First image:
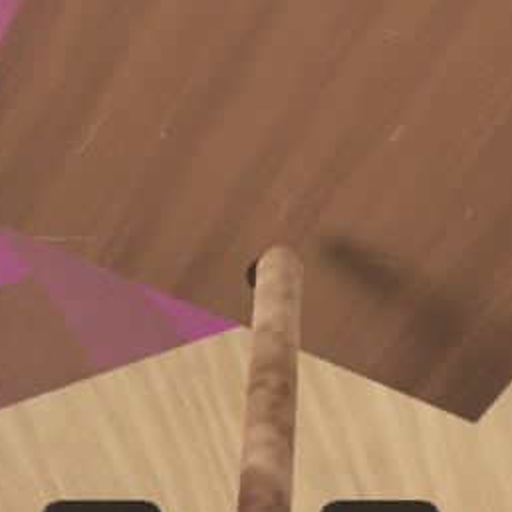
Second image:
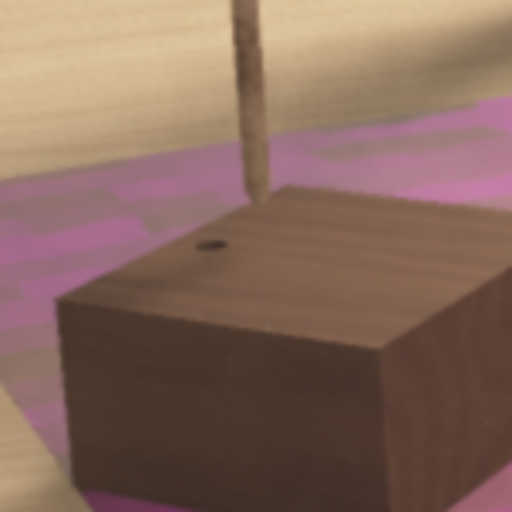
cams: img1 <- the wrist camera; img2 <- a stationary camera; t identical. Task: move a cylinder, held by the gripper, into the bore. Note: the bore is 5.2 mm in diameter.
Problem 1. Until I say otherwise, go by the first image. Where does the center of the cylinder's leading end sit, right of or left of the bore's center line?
Right
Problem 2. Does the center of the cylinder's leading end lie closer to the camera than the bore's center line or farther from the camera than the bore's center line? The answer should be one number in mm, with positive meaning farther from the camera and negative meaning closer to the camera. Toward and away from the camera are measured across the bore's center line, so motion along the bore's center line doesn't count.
-8
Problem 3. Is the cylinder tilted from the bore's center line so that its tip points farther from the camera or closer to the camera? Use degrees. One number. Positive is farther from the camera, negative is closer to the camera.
0
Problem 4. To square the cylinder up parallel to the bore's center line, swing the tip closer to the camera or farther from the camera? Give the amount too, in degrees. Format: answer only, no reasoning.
0°
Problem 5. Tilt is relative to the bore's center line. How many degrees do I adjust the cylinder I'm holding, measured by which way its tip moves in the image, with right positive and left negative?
-3°
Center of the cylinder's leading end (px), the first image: (280, 252)
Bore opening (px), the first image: (270, 275)
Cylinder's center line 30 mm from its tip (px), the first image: (267, 464)
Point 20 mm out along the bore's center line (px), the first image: (273, 403)
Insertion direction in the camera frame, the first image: [0.07, -0.56, 0.82]
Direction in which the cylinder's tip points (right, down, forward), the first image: [0.13, -0.56, 0.82]
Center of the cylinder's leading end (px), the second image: (258, 204)
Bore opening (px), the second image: (210, 245)
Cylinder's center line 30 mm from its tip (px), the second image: (245, 21)
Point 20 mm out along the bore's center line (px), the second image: (201, 126)
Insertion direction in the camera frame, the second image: [0.07, 0.98, 0.20]
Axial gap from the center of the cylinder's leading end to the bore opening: 7 mm
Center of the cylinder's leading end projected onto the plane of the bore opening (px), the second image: (262, 245)
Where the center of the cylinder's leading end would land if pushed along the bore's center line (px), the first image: (279, 212)
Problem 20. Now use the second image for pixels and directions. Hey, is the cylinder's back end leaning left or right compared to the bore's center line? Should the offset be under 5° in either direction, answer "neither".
neither
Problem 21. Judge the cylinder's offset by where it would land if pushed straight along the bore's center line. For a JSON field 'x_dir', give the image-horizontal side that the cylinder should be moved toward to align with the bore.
left
